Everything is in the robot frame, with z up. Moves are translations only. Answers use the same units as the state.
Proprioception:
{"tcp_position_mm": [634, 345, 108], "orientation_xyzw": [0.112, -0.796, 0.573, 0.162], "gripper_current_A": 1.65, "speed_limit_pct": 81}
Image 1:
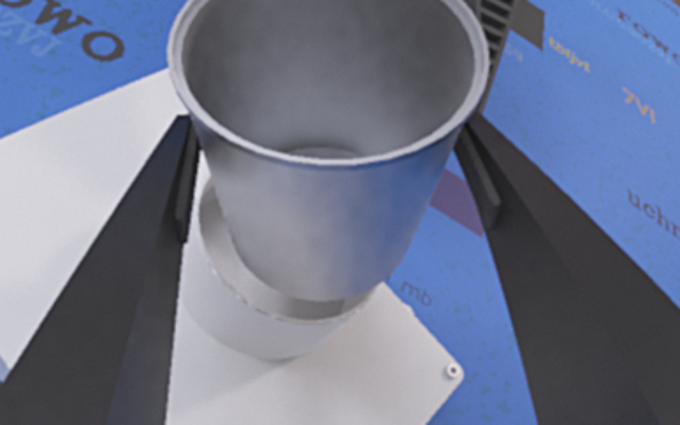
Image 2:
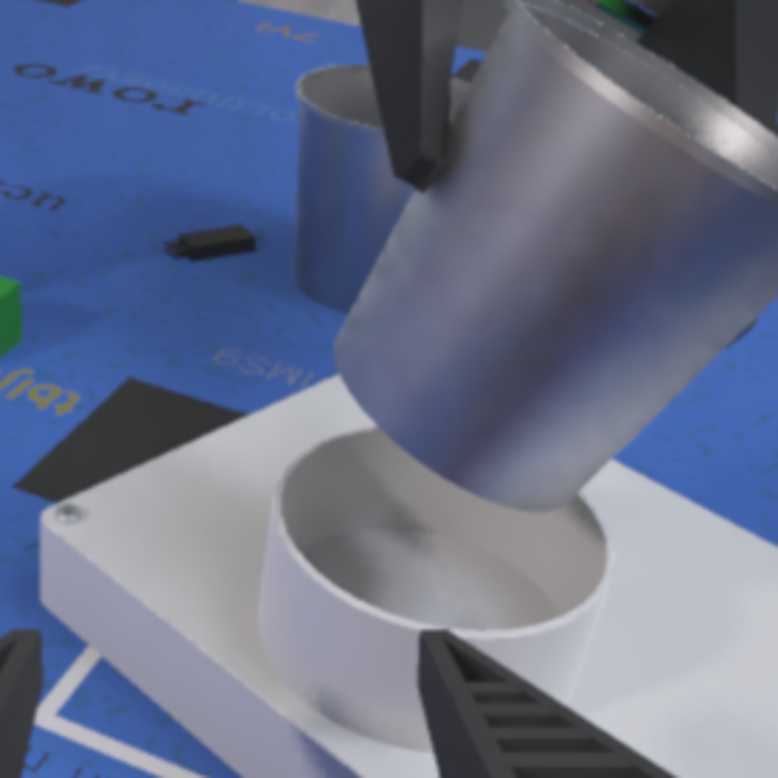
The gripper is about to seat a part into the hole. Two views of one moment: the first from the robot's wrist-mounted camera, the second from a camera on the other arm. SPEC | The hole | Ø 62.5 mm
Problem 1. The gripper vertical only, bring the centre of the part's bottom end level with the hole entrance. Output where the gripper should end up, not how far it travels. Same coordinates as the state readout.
[634, 345, 89]
